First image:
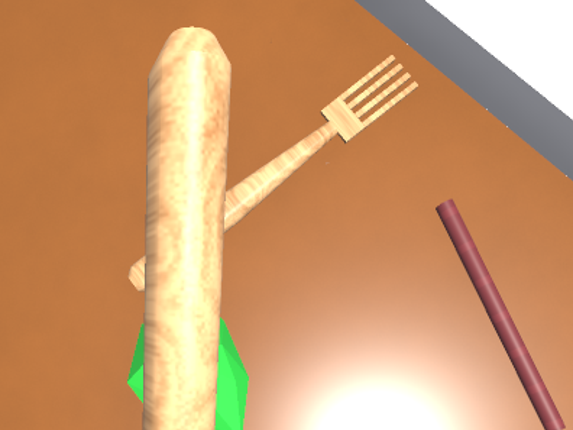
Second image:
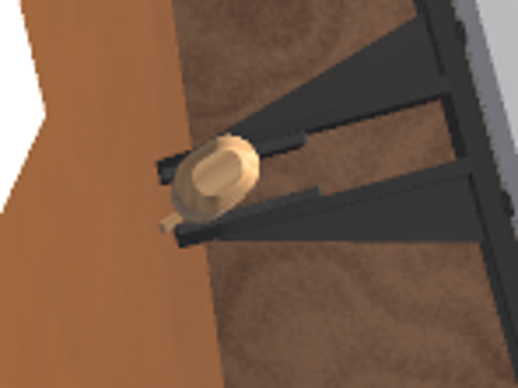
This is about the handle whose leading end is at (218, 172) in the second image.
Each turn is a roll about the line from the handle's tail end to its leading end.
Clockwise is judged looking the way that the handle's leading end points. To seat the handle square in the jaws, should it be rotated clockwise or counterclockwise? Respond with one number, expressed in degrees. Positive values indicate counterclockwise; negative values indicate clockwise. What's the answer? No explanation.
18
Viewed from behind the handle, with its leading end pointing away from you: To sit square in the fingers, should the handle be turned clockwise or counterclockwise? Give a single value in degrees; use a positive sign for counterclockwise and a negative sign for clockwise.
18
